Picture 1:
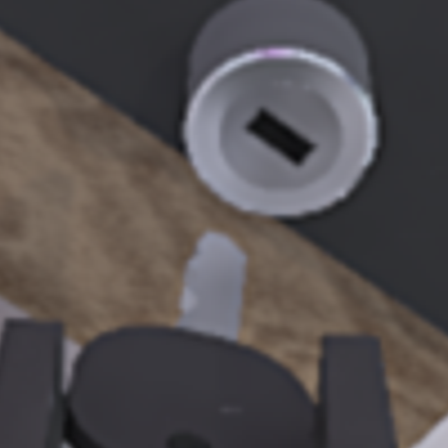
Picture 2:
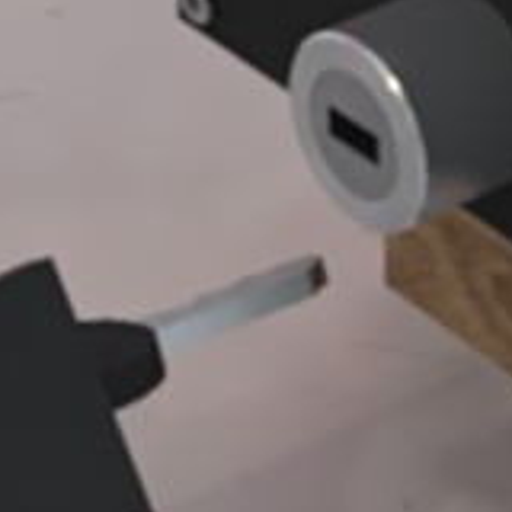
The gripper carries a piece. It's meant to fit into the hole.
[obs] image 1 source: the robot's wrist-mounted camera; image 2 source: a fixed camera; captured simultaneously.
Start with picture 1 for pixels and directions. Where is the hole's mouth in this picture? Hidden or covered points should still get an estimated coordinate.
x=280, y=137
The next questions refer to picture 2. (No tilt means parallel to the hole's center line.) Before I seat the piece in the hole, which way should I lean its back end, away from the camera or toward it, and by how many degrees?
Toward the camera, by 3 degrees.
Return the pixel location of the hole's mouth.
x=353, y=135
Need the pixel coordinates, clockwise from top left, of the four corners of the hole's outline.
x=327, y=102, x=379, y=137, x=379, y=167, x=327, y=132
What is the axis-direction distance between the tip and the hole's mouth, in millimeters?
4 mm
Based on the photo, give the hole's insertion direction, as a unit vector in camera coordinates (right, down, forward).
[0.83, -0.37, 0.41]
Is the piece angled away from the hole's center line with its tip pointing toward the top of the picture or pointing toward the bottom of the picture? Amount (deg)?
Down, 2 deg
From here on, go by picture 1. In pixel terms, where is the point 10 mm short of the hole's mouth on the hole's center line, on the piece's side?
x=282, y=189
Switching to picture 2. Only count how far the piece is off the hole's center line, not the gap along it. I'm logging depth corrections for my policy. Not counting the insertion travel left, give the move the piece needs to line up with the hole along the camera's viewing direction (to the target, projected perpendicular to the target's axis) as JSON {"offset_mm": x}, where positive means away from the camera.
{"offset_mm": -7}
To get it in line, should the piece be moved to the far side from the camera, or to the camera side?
To the camera side, 7 mm.
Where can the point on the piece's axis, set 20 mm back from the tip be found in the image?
x=130, y=344
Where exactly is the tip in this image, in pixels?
x=319, y=268
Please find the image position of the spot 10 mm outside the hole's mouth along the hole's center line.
x=263, y=175
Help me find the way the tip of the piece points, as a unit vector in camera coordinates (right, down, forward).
[0.86, -0.34, 0.37]
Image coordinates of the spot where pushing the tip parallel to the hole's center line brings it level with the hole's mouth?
x=358, y=250
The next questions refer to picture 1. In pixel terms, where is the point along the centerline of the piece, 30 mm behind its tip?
x=191, y=416
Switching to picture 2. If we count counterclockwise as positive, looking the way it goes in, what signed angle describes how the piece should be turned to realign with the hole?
-25°
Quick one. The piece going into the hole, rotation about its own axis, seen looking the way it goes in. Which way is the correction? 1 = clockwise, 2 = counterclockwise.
1
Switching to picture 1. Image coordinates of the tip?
x=213, y=244
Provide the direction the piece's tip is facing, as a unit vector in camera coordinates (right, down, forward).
[0.00, -0.60, 0.80]
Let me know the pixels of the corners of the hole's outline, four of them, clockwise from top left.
x=262, y=106, x=318, y=146, x=298, y=167, x=242, y=128
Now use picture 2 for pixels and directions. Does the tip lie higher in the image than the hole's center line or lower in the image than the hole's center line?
Lower
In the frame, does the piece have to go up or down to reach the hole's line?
It has to go up in the frame.
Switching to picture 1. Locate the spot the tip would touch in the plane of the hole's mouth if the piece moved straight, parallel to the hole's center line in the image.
x=214, y=221
